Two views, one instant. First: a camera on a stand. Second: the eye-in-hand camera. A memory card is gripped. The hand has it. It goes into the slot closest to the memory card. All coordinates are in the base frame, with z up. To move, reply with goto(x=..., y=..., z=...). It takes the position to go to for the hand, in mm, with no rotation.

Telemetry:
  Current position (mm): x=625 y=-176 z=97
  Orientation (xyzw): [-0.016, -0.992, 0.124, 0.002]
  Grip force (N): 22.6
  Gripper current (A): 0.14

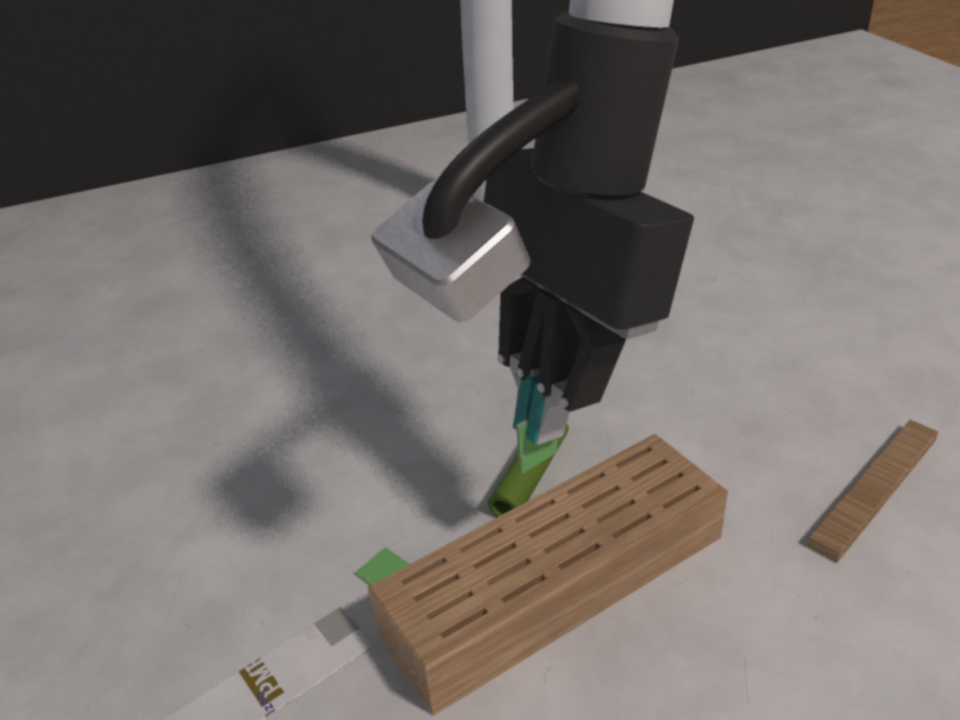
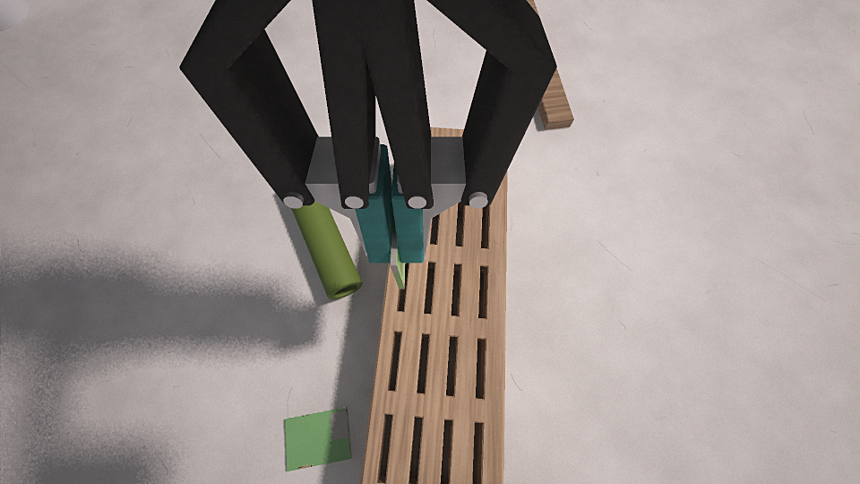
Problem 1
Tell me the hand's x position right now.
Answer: 625 mm
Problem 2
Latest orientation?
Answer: [-0.016, -0.992, 0.124, 0.002]
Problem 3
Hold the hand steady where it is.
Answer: goto(x=625, y=-176, z=97)
